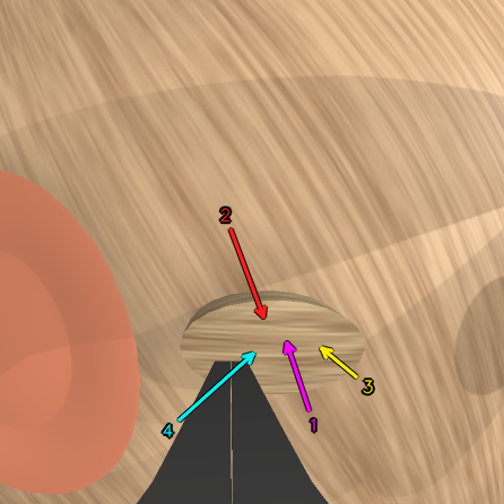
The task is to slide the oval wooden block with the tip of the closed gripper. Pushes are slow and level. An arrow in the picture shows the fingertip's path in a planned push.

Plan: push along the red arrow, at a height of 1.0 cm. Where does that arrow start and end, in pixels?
From (230, 229) to (263, 317)

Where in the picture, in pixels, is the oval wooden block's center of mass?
(271, 340)

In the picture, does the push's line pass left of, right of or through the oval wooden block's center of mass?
Through it

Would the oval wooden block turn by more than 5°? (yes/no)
no
